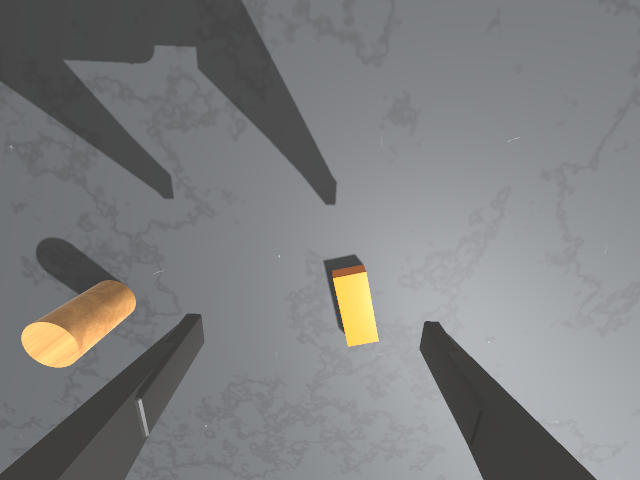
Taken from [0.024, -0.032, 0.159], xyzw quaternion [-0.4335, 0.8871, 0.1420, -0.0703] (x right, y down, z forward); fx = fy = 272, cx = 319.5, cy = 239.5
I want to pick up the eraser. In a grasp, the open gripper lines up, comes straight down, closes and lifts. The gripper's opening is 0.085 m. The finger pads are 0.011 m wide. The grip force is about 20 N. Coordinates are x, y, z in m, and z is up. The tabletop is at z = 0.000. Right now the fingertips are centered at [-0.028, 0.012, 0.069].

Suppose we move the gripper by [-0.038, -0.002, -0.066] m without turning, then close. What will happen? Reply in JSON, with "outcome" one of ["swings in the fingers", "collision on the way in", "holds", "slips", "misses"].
{"outcome": "holds"}

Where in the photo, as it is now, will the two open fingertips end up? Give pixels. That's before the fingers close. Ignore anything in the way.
[288, 303] and [418, 307]
